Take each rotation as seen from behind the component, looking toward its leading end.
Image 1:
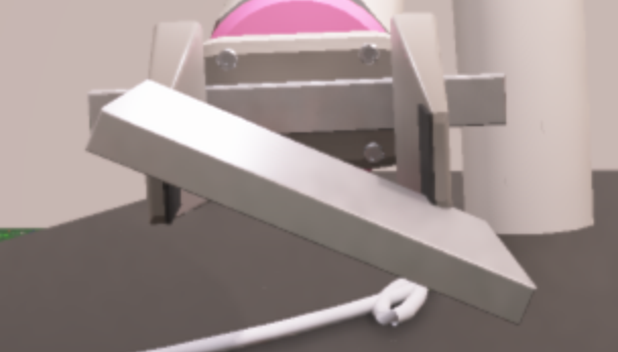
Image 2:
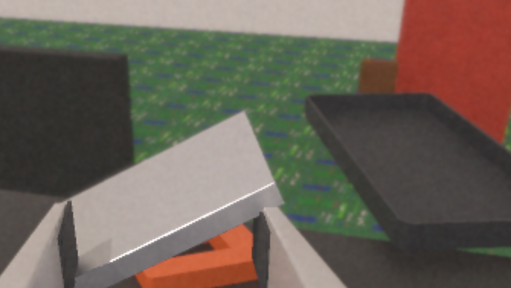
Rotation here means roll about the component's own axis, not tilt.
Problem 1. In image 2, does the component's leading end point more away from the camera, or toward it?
away

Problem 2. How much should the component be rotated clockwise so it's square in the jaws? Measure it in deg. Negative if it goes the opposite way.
+26
